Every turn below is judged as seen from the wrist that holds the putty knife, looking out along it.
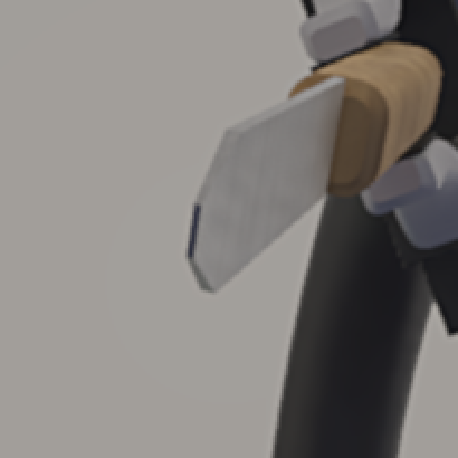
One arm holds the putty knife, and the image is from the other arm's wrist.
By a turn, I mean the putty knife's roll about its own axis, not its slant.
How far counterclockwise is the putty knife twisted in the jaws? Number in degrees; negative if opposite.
32
